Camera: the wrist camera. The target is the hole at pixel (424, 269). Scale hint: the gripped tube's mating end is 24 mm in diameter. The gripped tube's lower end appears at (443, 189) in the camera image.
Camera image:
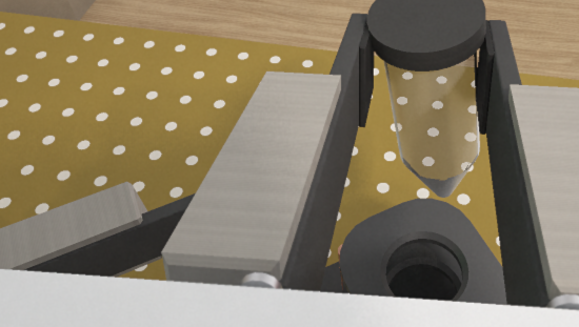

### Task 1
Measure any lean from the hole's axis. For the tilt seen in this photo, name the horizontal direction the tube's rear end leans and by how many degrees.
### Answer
Left, 7°

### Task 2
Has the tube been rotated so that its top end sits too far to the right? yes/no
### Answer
no

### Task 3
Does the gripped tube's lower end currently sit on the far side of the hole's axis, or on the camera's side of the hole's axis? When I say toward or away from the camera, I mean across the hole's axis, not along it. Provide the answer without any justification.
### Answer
Far side

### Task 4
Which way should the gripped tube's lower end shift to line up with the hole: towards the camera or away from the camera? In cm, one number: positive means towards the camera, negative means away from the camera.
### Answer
1.80

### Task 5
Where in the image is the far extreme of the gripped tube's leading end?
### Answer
(444, 182)

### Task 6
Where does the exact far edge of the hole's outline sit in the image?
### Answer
(427, 236)

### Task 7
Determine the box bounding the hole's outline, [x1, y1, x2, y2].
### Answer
[386, 236, 462, 306]

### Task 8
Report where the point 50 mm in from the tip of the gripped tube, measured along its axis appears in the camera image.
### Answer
(432, 78)

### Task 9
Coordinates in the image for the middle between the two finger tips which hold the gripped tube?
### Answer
(426, 54)

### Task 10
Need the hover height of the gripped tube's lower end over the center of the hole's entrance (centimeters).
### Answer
2.01 cm

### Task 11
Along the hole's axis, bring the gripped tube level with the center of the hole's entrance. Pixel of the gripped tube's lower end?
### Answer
(440, 223)

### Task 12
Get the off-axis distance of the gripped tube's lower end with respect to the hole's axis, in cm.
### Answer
1.84 cm
